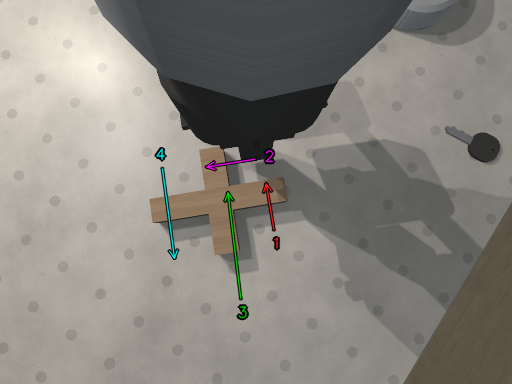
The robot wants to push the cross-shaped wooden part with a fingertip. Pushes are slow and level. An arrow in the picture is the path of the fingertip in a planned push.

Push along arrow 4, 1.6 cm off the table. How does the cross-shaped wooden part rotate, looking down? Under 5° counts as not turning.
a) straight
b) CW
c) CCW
c
